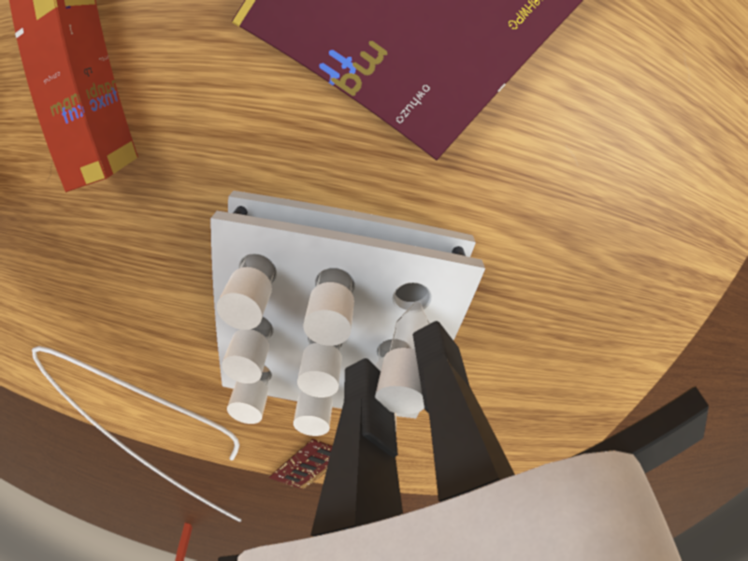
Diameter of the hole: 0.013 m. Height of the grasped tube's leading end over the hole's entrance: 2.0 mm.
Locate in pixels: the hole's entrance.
(412, 298)
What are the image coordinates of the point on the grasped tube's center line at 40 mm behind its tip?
(401, 397)
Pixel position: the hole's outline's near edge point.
(410, 283)
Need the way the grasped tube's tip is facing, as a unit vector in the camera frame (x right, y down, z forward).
[0.19, -0.63, 0.75]
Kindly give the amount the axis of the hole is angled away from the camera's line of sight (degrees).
38°
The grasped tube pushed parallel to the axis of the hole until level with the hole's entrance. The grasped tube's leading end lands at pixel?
(416, 301)
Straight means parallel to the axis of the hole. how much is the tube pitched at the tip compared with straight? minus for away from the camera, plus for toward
+3°
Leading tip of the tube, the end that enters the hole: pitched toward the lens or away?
Toward the lens
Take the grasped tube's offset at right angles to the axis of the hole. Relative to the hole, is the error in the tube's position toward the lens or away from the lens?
Away from the lens
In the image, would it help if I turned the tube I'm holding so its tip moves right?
No
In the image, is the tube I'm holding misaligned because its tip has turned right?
Yes
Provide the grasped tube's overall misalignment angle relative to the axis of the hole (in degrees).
11°
